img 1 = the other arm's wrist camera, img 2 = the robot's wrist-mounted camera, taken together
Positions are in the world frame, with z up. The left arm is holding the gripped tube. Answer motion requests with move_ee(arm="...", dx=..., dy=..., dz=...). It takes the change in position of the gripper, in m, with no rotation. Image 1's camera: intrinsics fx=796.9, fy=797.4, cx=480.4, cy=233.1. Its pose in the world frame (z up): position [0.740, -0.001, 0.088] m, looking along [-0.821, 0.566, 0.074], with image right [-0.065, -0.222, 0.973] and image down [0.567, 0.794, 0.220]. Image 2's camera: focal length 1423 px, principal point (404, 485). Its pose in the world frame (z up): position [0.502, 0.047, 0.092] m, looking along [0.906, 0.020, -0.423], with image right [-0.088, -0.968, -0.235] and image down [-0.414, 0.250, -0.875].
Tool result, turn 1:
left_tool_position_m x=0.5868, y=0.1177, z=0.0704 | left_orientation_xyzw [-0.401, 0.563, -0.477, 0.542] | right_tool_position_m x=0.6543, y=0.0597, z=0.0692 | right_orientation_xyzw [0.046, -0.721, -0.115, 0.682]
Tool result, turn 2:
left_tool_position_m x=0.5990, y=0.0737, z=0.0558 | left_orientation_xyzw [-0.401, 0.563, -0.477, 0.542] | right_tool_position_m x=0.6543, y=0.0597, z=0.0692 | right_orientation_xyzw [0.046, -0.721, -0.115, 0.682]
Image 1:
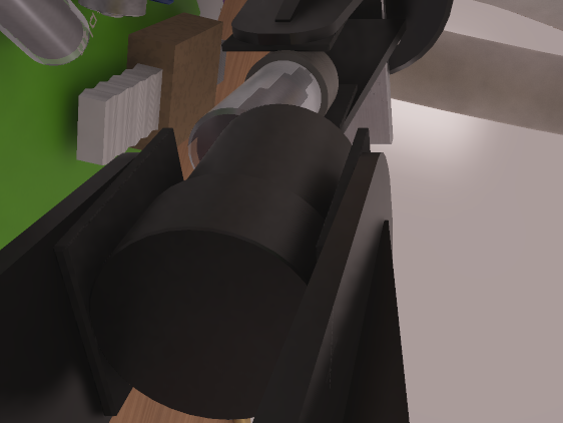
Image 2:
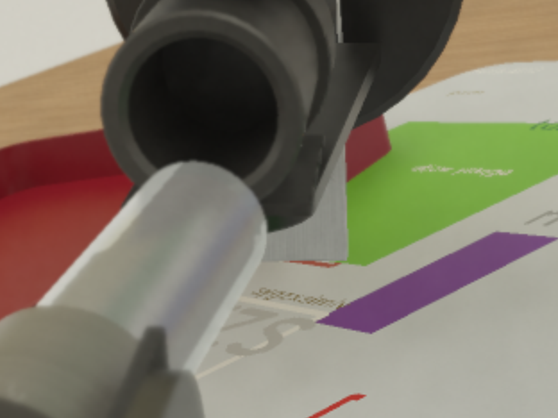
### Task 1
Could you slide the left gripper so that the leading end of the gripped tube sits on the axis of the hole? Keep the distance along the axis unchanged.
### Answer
move_ee(arm="left", dx=-0.0006, dy=-0.0019, dz=0.0090)

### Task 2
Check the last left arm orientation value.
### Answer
[-0.401, 0.563, -0.477, 0.542]
